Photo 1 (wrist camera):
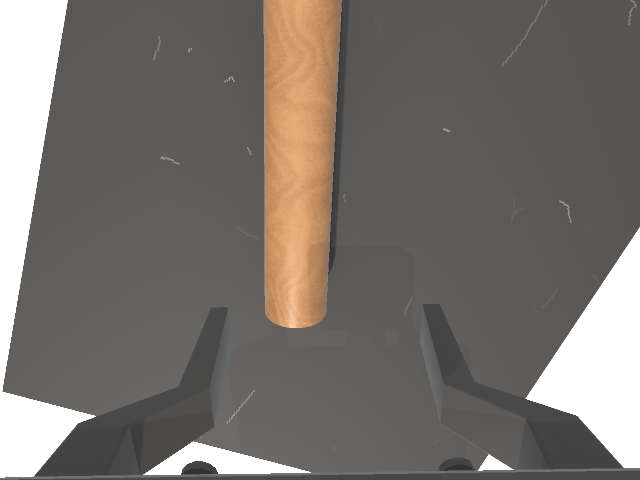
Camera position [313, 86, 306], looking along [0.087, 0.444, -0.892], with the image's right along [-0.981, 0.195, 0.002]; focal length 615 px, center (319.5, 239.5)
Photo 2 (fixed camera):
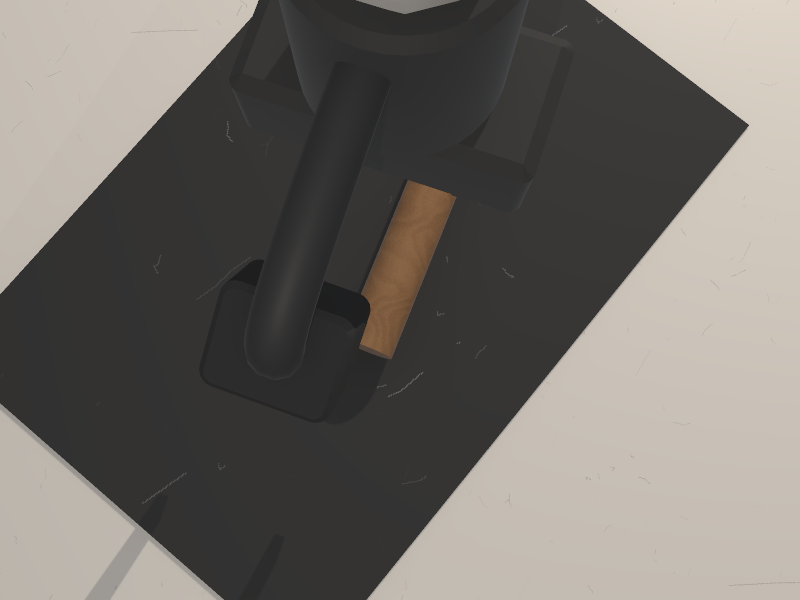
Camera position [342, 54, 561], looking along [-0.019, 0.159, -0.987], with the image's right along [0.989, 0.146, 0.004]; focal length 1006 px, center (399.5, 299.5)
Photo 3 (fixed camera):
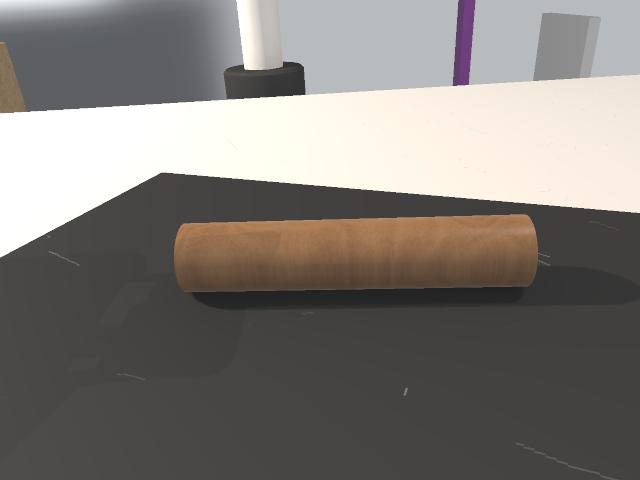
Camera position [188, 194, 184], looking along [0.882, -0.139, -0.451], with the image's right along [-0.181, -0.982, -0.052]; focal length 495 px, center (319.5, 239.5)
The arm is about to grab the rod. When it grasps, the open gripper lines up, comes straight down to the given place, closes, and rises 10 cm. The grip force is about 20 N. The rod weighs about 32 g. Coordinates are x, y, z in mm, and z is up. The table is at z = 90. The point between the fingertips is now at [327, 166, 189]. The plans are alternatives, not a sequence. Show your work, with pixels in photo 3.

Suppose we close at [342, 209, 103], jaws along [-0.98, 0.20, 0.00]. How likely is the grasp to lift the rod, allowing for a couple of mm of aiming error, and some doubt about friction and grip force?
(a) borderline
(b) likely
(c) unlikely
Open fingertips: [190, 295] and [220, 231]
Their height above the table: 13 mm
Way in: clear.
The fingers overlap it by 11 mm from their tips.
Width at the pads: 23 mm
Once gripped, the pads press on it about 5° from head-on.
Weight: about 32 g
Center of mass: [351, 254], 49 mm horizontally from the middle of where it's gripped
The pads can hold that.
Answer: b

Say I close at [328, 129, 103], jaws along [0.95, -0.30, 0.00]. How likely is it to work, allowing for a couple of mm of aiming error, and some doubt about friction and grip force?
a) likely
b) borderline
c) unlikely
Open fingertips: [451, 283] and [438, 221]
Their height above the table: 13 mm
Way in: clear.
The fingers overlap it by 11 mm from their tips.
Width at the pads: 24 mm
Once gripped, the pads press on it about 5° from head-on.
Weight: about 32 g
Center of mass: [351, 254], 32 mm horizontally from the middle of where it's gripped
The pads can hold that.
Answer: a

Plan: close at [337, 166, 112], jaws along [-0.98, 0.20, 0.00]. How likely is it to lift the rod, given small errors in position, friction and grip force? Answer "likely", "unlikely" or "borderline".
Open fingertips: [333, 259] and [332, 202]
Their height above the table: 22 mm
Way in: clear.
The fingers overlap it by 2 mm from their tips.
They meet a corner or a slope.
That's too steep for friction to hold.
Answer: unlikely

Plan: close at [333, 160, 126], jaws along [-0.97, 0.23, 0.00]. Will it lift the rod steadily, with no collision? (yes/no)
Open fingertips: [353, 220] and [351, 169]
Their height above the table: 36 mm
Way in: clear.
Between the pads: nothing. They close 11 mm short of it.
Answer: no

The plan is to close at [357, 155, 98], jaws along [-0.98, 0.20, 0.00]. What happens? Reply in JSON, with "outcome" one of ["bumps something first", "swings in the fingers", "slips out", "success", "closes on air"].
Open fingertips: [351, 262] and [348, 211]
Their height above the table: 8 mm
Way in: a finger hits the rod at [334, 223].
Answer: {"outcome": "bumps something first"}

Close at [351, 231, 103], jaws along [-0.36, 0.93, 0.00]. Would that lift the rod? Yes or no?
Open fingertips: [76, 277] and [203, 240]
Their height above the table: 13 mm
Way in: a finger hits the rod at [205, 226].
Answer: No
